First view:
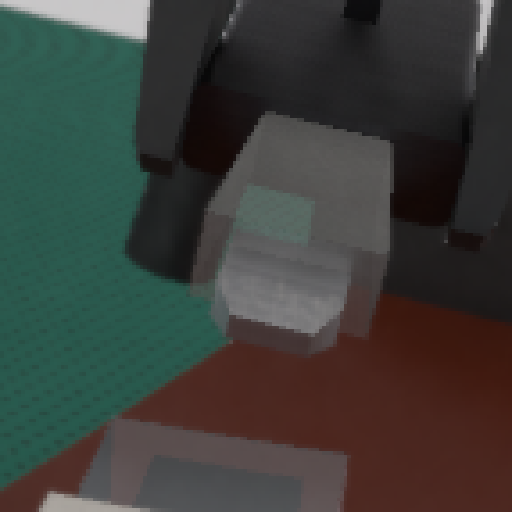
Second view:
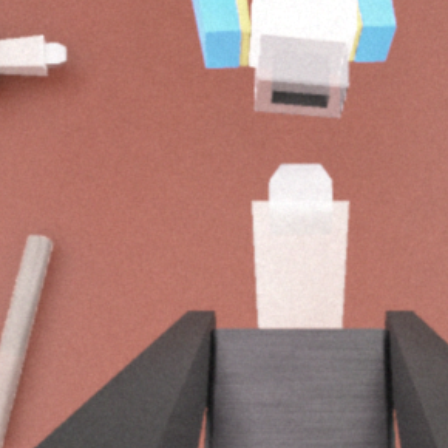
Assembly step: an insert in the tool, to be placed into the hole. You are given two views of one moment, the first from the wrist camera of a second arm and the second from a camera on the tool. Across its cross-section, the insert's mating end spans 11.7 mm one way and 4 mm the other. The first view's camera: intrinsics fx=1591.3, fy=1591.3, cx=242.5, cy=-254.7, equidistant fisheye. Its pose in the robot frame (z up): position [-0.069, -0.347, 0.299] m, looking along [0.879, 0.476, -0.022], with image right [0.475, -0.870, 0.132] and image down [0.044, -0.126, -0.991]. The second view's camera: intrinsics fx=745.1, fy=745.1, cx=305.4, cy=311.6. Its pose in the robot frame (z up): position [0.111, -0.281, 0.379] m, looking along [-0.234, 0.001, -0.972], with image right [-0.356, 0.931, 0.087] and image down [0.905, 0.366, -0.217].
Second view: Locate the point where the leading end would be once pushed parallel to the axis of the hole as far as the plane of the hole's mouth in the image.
(302, 89)
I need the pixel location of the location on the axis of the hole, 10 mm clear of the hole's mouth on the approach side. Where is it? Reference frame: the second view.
(299, 139)
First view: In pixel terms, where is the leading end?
(268, 336)
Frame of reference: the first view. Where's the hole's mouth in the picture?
(226, 487)
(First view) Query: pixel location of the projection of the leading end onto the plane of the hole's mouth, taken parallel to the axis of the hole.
(229, 455)
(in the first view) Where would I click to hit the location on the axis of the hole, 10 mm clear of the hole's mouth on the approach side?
(248, 420)
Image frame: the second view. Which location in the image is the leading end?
(300, 168)
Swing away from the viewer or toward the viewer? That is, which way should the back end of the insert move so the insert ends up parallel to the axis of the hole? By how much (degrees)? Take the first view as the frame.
Away, 2 degrees
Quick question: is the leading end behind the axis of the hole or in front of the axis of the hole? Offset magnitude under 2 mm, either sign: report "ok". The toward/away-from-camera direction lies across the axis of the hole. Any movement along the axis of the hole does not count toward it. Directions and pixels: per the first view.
In front
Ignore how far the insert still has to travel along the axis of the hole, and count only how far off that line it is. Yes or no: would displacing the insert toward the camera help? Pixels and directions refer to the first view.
No
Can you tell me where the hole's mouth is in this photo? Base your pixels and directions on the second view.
(300, 99)
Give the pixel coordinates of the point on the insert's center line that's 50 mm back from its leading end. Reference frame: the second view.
(300, 417)
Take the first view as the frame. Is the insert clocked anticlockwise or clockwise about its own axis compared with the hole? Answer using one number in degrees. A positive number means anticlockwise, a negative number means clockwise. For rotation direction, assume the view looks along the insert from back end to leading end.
7
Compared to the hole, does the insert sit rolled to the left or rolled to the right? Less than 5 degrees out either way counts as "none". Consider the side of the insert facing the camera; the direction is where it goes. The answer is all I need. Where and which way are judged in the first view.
Right
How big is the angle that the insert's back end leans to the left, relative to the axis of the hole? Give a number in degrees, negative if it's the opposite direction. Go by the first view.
1
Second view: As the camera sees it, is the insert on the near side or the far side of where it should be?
the near side
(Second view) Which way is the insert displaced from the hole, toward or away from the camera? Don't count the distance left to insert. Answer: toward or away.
toward
